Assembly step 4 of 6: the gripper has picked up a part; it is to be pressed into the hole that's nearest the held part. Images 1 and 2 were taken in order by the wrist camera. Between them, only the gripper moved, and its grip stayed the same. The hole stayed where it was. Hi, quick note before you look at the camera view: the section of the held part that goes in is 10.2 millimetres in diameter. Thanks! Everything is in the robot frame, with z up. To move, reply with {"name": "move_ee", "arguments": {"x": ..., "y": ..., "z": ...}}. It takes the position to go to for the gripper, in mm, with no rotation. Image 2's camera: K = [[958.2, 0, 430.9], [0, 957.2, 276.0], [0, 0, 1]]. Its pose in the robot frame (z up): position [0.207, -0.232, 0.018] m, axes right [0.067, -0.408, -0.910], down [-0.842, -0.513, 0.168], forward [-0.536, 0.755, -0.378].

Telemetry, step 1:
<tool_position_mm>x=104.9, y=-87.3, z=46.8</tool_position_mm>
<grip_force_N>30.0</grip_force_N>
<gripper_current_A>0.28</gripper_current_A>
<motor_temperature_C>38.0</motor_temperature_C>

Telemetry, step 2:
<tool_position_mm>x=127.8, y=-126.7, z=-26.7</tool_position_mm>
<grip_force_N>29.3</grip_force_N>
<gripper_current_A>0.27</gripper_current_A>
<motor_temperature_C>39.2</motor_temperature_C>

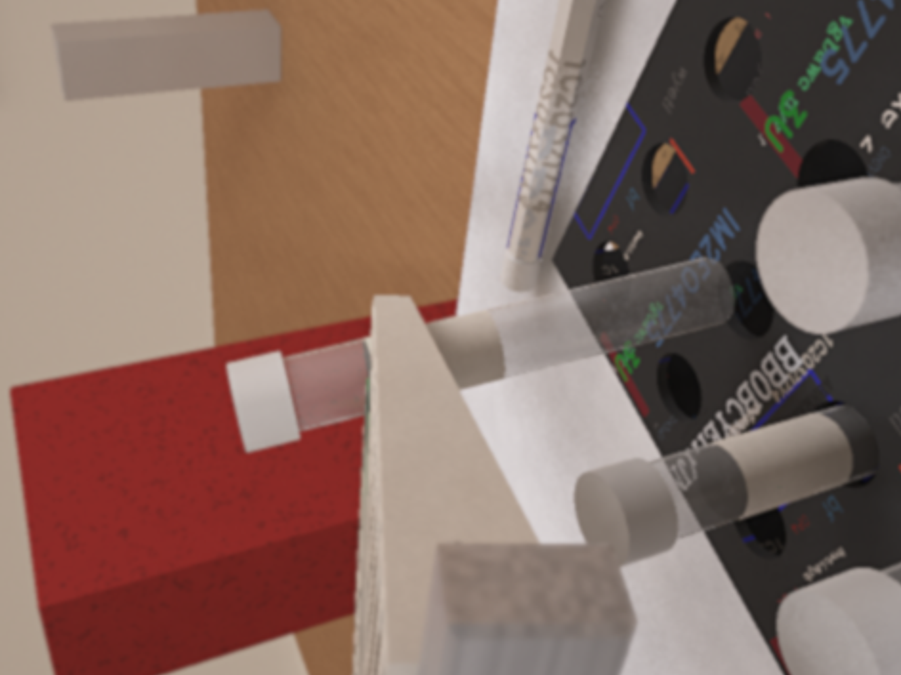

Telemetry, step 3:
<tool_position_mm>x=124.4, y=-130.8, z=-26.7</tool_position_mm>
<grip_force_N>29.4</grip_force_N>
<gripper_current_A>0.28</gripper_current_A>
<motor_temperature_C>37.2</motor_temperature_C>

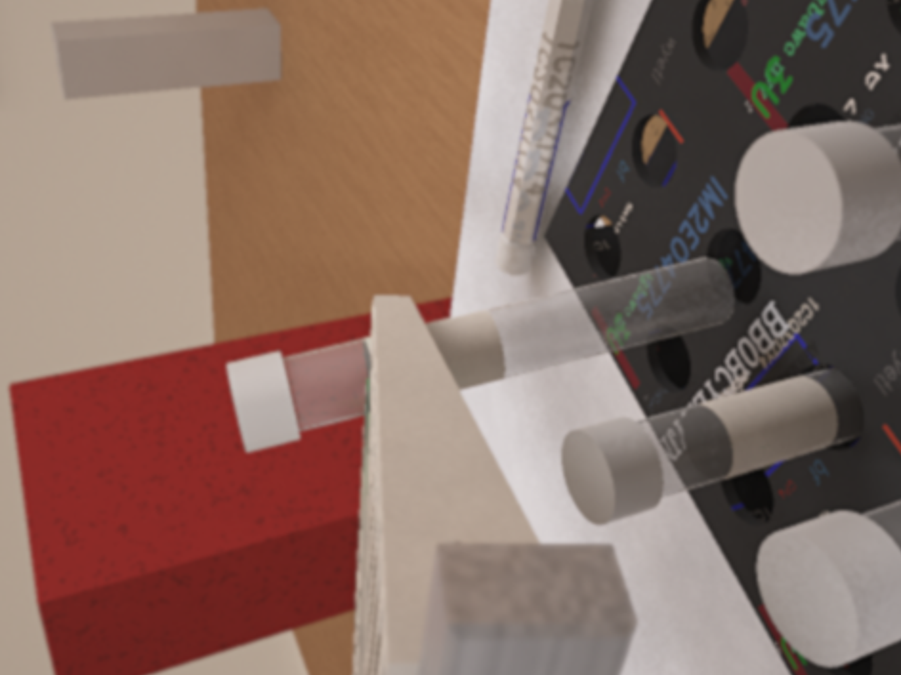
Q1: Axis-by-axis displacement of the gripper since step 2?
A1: x=-3.4, y=-4.1, z=0.0
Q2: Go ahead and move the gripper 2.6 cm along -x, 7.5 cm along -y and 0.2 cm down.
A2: {"name": "move_ee", "arguments": {"x": 98.4, "y": -205.8, "z": -28.7}}
